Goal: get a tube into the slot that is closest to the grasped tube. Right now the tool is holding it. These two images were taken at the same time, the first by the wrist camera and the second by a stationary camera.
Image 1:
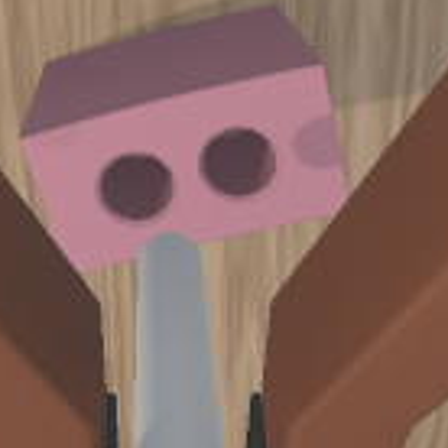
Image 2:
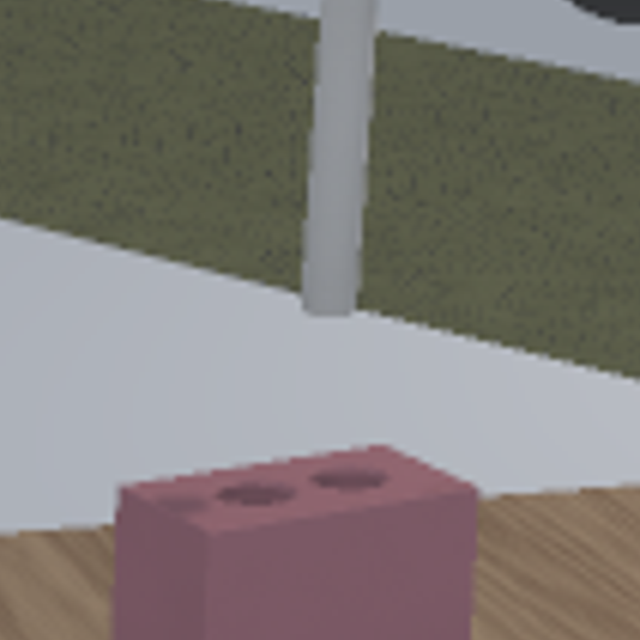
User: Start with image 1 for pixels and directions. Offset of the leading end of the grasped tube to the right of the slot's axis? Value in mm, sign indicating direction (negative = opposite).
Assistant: 4.9
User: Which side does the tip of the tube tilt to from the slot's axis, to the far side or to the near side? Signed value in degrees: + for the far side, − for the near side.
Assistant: 2
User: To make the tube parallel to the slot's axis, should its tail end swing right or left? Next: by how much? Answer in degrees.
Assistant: 0 deg
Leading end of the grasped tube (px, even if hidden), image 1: [169, 257]
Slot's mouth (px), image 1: [137, 189]
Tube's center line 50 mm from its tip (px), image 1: [178, 436]
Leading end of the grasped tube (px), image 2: [328, 310]
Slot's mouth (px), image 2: [346, 476]
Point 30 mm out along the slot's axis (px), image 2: [354, 310]
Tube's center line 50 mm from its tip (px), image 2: [347, 30]
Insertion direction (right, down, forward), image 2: [-0.06, 0.99, 0.15]
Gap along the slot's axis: 30.3 mm
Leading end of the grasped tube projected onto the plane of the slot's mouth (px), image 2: [320, 478]
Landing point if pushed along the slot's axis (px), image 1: [164, 188]
